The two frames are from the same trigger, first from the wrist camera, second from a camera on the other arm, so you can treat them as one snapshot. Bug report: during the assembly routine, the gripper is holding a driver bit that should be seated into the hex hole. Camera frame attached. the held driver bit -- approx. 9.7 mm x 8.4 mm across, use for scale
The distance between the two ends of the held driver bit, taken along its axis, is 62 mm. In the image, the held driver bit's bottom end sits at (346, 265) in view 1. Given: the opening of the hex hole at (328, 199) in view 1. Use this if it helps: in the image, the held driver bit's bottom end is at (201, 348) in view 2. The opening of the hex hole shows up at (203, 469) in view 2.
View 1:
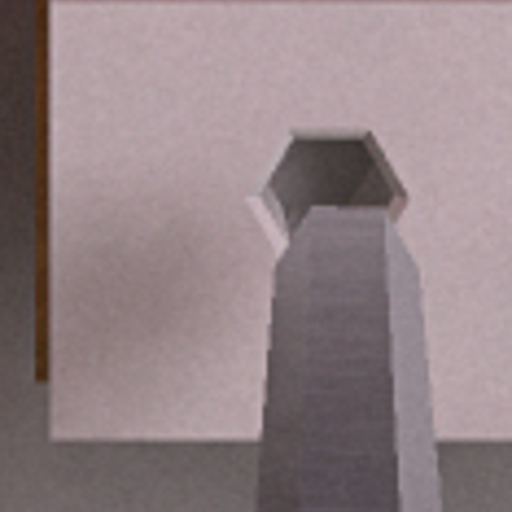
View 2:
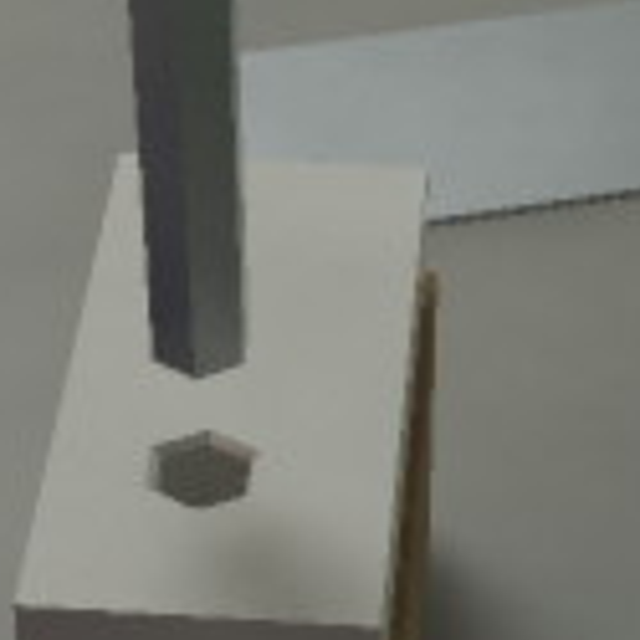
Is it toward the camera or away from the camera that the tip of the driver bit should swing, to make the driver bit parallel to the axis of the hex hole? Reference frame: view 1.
toward

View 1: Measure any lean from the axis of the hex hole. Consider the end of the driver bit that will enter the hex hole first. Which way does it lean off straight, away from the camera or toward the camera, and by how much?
Away from the camera, 2°

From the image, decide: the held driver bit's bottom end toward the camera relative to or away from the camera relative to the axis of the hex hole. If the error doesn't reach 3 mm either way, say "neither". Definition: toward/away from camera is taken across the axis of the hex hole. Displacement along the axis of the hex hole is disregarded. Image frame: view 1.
neither

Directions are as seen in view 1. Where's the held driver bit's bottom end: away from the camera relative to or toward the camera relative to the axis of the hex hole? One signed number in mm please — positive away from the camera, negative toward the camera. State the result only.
0

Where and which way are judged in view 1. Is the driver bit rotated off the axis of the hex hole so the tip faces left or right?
right

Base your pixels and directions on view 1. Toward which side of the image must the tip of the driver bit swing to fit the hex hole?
Left
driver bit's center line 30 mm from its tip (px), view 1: (348, 437)
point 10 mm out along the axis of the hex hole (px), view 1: (340, 243)
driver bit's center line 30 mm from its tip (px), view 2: (187, 91)
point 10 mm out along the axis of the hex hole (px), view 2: (201, 385)
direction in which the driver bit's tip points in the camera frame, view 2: [0.03, 0.73, 0.68]
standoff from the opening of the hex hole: 14 mm
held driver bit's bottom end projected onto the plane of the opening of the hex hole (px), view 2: (203, 469)
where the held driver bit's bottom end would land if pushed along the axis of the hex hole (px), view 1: (328, 200)

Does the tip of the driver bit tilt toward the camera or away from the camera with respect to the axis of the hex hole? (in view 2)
away
